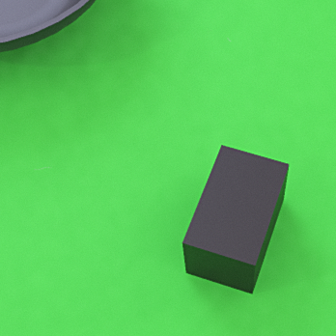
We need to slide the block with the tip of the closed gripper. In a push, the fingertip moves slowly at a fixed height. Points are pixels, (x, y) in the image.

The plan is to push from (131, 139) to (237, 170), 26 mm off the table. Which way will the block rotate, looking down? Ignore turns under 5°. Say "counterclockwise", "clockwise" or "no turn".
clockwise
